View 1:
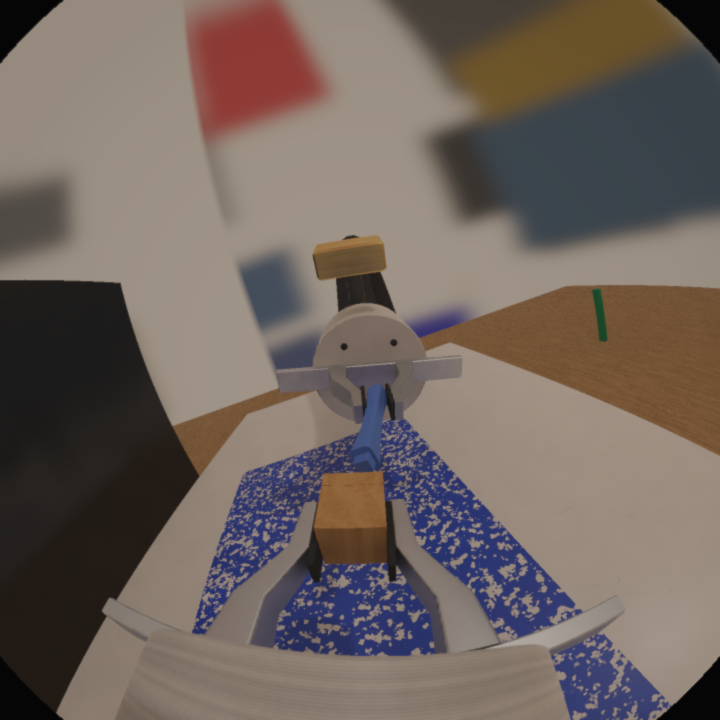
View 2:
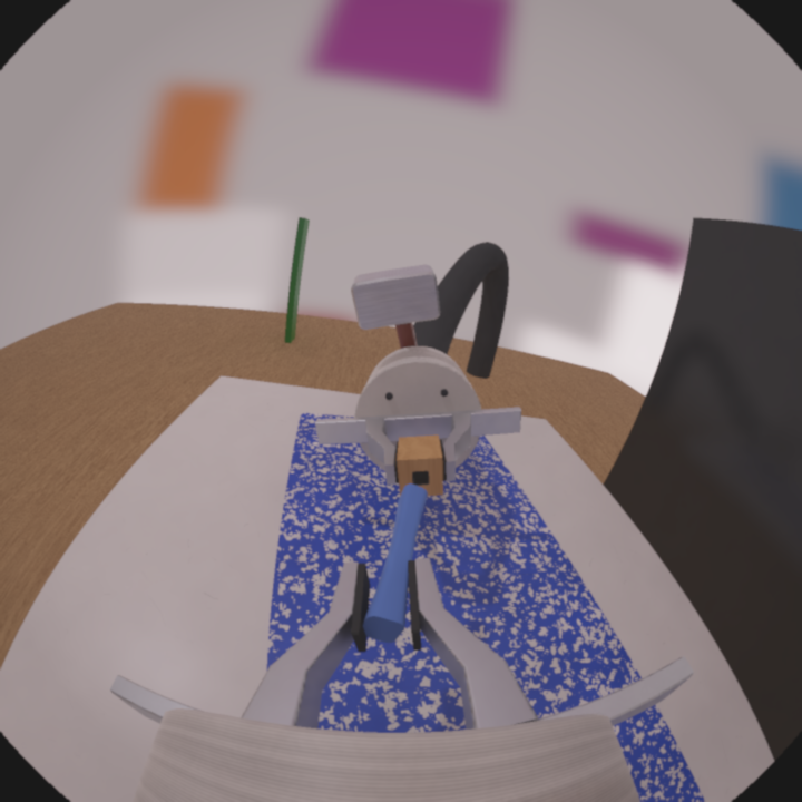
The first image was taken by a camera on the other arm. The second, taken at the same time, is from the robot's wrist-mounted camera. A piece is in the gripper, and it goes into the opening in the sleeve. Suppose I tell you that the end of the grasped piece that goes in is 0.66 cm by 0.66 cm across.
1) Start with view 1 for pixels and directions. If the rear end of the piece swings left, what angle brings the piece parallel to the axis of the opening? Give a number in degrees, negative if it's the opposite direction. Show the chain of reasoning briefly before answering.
Tip at (363, 468)
50 mm back along its center line: (375, 407)
If it were straight, that would be at (364, 407)
The difference has a component of 11.3 px right
At about 1.87 px/mm, that's 11.3 / 1.87 = 6.0 mm
Its rear end leans asin(6.0 / 50) = 7° that way, so its tip points left
So: 7

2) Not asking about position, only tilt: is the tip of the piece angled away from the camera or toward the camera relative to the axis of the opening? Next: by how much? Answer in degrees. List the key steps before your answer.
Tip at (363, 468)
50 mm back along its center line: (375, 407)
If it were straight, that would be at (364, 407)
The difference has a component of 1.1 px toward the camera
At about 1.65 px/mm, that's 1.1 / 1.65 = 0.7 mm
Its rear end leans asin(0.7 / 50) = 1° that way, so its tip points away from the camera
So: away, 1°

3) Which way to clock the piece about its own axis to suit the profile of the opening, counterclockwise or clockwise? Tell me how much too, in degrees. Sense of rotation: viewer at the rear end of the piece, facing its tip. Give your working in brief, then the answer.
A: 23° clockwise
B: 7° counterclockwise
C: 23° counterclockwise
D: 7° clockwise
Across its tip, its midline runs from (355, 470) to (371, 465)
Matched to the opening, that would run from (355, 467) to (372, 468)
So it's rolled about 23° clockwise
So: C

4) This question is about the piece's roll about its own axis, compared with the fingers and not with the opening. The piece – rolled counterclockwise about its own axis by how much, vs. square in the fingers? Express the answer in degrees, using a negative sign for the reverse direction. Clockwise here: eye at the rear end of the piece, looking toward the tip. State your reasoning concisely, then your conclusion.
Across its tip, its midline runs from (355, 470) to (371, 465)
Square in the fingers, that would run from (355, 467) to (372, 468)
So it's rolled about 23° clockwise
So: -23

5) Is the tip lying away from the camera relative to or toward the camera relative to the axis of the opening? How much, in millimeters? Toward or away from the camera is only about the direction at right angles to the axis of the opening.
toward, 1.8 mm

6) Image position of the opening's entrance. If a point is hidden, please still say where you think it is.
(355, 493)

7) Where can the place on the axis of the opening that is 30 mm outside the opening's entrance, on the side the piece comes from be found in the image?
(357, 445)

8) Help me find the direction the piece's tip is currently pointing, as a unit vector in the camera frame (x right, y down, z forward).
[-0.14, 0.33, -0.94]

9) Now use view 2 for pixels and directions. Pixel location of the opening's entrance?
(420, 478)

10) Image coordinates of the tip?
(414, 491)

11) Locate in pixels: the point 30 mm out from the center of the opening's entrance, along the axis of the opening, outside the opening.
(422, 521)

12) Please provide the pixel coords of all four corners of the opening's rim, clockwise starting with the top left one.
(412, 472), (428, 471), (428, 484), (413, 485)

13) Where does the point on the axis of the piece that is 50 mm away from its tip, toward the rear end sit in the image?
(392, 585)

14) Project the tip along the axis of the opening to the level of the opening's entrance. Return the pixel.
(414, 475)

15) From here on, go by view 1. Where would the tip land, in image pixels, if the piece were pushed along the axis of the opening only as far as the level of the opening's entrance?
(363, 489)
